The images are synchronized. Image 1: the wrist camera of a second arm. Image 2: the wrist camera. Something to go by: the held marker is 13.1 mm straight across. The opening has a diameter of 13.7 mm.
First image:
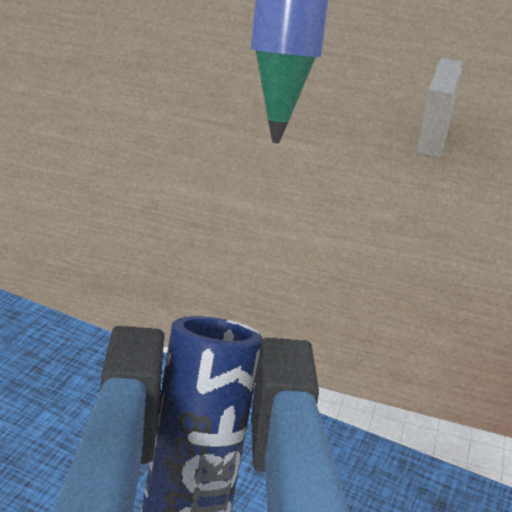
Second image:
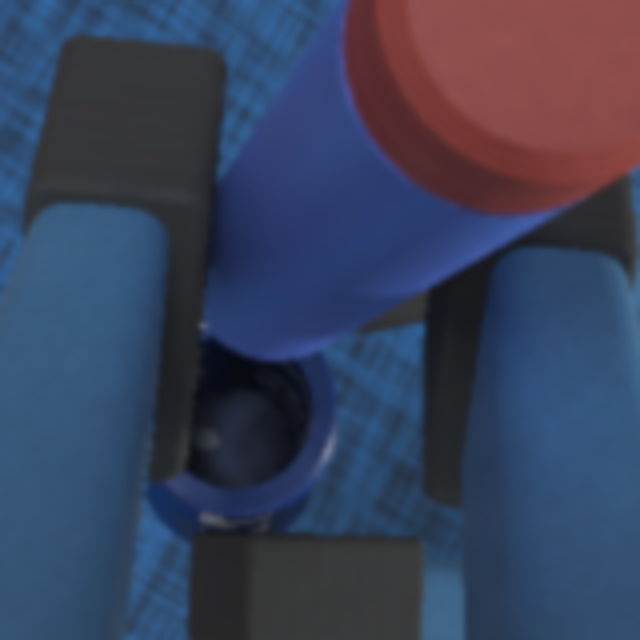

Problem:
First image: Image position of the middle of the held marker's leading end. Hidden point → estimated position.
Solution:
(275, 142)
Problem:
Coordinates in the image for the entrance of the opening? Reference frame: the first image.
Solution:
(217, 329)
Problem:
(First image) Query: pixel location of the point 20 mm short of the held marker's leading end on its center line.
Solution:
(288, 33)
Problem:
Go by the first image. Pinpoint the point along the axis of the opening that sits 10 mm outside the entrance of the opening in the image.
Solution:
(226, 280)
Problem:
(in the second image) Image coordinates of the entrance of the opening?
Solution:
(235, 410)
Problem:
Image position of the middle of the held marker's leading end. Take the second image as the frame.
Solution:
(254, 285)
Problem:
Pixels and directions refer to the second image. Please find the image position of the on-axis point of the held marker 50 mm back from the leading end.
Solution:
(337, 207)
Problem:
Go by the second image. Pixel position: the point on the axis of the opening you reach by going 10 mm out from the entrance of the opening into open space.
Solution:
(237, 395)
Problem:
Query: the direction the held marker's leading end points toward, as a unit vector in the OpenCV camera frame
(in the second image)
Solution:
[-0.16, 0.25, 0.95]
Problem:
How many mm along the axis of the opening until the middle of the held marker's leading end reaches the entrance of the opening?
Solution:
37.7 mm
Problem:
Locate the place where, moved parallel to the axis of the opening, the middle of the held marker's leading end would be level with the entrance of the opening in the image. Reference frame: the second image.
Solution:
(245, 356)
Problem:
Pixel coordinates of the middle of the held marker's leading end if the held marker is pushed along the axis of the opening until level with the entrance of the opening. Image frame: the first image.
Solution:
(241, 334)
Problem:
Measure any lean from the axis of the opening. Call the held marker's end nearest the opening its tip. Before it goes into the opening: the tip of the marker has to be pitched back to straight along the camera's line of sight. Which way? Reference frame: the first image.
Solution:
Toward the lens
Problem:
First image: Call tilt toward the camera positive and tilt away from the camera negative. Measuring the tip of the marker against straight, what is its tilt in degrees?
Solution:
-5°
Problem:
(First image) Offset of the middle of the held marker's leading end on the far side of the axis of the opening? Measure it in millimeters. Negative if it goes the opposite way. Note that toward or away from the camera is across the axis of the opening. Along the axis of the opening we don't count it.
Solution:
-0.3
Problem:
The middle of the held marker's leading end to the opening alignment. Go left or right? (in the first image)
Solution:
left
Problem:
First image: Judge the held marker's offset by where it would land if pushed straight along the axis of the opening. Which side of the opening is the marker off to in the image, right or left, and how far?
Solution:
Right, 4.7 mm
